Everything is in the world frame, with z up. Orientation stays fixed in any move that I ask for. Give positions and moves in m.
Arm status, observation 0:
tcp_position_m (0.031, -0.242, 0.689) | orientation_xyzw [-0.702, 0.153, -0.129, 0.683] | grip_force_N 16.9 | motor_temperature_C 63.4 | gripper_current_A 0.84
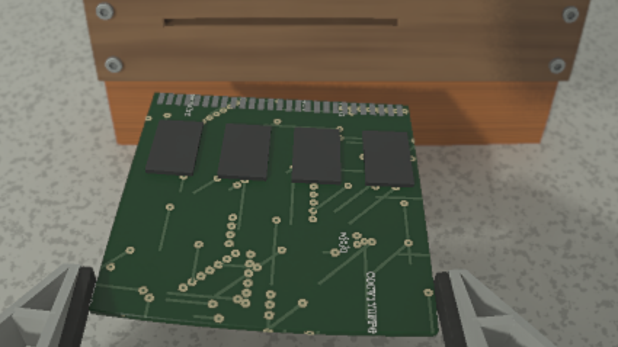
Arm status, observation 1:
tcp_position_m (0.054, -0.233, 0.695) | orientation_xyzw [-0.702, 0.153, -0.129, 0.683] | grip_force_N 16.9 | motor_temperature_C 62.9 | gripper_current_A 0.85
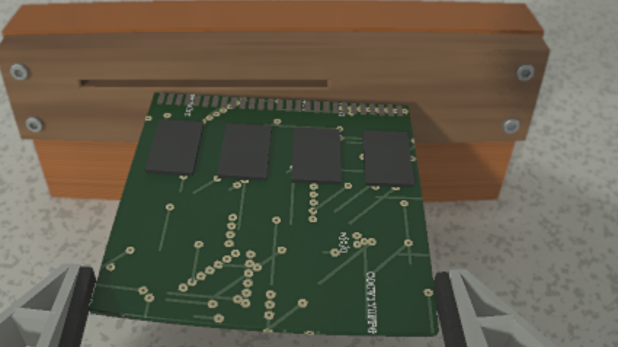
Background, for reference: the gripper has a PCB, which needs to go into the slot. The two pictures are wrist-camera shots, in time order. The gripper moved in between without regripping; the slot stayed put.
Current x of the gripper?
0.054 m

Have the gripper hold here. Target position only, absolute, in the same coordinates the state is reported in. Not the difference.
(0.054, -0.233, 0.695)
